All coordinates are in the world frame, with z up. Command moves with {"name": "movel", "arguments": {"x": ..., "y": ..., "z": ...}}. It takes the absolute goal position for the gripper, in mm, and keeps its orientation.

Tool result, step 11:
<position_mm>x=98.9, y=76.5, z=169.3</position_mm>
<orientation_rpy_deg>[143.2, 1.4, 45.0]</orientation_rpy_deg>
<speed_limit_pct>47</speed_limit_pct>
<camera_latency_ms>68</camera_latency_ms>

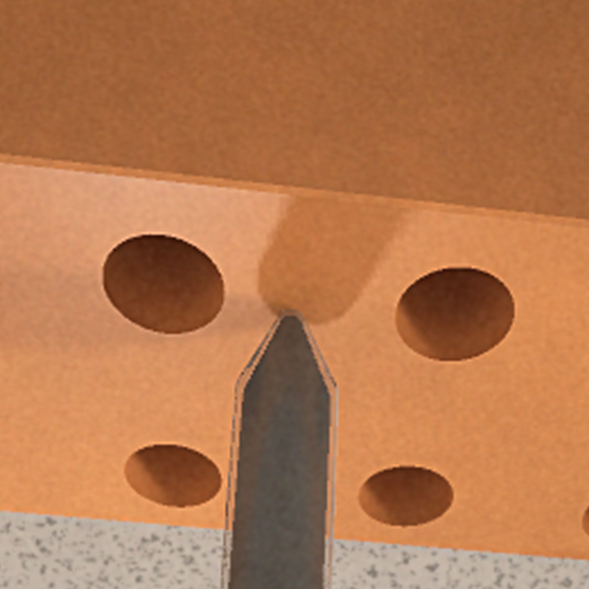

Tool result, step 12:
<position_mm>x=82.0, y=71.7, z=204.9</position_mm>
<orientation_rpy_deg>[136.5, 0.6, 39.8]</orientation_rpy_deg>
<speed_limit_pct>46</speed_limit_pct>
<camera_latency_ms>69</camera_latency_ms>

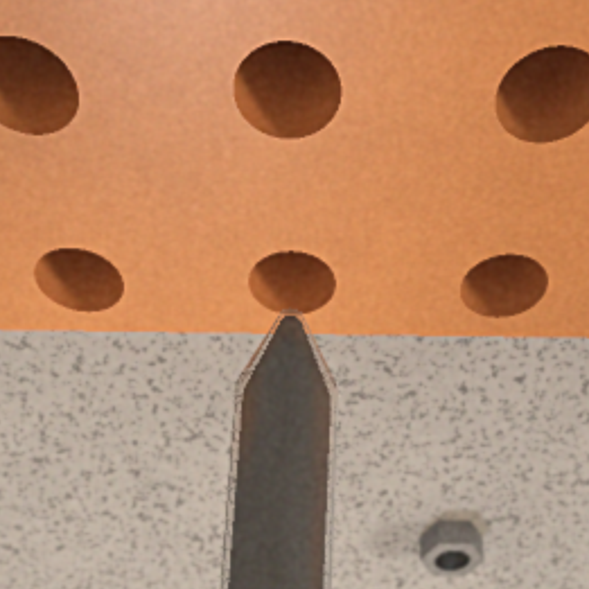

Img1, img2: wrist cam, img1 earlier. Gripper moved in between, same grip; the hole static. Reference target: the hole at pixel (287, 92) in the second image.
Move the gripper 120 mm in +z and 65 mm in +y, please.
{"name": "movel", "arguments": {"x": 82.0, "y": 136.7, "z": 324.9}}
